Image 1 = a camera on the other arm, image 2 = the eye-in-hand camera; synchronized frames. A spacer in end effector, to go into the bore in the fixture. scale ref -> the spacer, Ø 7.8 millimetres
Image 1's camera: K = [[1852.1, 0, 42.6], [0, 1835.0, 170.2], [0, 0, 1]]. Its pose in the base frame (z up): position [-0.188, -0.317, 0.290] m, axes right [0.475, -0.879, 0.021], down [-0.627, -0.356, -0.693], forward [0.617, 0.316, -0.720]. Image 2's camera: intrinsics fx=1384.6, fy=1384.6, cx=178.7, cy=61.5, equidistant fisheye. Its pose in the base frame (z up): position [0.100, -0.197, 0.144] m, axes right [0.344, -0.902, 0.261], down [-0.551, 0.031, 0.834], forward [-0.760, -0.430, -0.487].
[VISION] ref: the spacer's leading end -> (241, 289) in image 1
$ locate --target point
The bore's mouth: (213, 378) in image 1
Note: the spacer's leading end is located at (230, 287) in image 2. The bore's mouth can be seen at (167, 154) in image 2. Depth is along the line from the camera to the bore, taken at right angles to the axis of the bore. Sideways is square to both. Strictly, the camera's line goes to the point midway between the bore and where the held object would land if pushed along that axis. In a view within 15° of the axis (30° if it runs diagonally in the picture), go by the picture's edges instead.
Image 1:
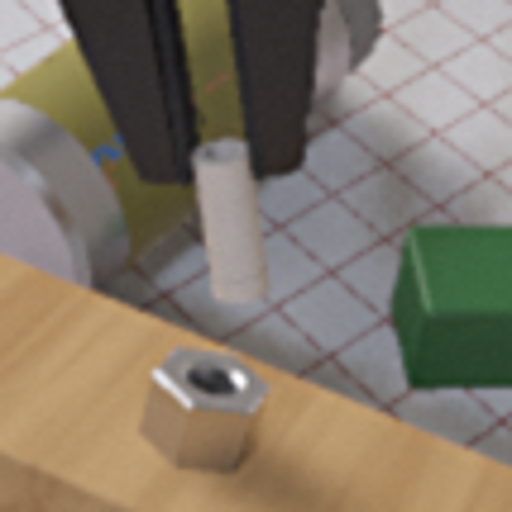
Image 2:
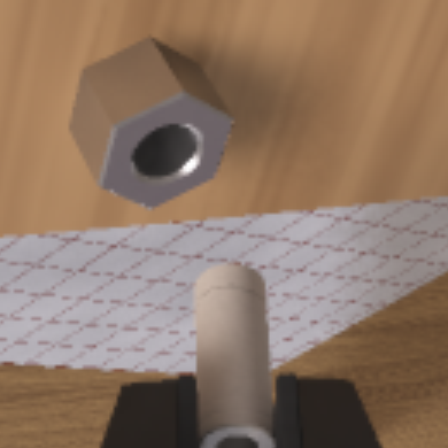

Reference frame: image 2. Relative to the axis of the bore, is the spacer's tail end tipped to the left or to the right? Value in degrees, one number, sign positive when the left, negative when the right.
20
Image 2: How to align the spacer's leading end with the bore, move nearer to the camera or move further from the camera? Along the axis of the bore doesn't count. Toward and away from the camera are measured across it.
nearer
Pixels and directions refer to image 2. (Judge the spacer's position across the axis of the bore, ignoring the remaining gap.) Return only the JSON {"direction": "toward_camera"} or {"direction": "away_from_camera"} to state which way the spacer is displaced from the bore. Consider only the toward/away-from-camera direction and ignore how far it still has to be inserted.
{"direction": "away_from_camera"}
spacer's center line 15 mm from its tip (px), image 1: (227, 193)
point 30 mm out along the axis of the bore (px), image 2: (273, 339)
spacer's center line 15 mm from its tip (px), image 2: (234, 396)
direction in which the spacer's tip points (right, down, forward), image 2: [-0.01, -0.64, 0.77]
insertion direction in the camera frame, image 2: [-0.37, -0.58, 0.73]
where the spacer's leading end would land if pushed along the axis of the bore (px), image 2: (170, 181)
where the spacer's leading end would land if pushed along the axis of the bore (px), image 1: (211, 394)
